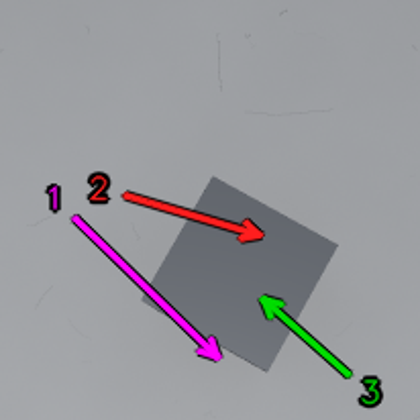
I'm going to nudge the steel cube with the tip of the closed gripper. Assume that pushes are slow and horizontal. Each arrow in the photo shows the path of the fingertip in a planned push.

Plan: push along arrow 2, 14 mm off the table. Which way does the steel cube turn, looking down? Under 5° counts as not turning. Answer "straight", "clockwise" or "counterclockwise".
clockwise
